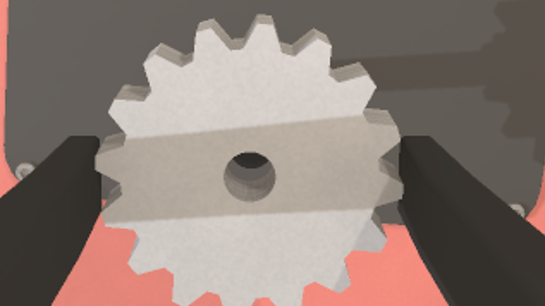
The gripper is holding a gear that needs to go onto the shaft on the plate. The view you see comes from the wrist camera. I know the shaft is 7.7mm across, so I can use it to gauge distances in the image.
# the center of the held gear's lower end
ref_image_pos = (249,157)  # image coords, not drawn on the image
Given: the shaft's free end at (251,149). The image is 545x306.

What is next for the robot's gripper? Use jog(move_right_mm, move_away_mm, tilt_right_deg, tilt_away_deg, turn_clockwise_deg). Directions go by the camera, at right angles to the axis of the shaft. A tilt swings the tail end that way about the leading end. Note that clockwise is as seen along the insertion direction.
jog(0.2, -0.1, 0, 1, 0)
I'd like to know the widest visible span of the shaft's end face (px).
29 px
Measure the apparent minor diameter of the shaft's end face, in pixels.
27 px
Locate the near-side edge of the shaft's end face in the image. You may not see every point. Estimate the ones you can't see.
(251,135)
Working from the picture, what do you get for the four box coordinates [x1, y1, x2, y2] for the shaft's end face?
[236, 135, 265, 163]
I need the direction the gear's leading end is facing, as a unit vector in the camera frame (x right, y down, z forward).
[0.00, -0.20, 0.98]
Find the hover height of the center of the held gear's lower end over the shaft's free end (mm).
5 mm
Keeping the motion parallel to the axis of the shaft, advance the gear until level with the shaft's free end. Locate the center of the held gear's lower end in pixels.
(249,150)
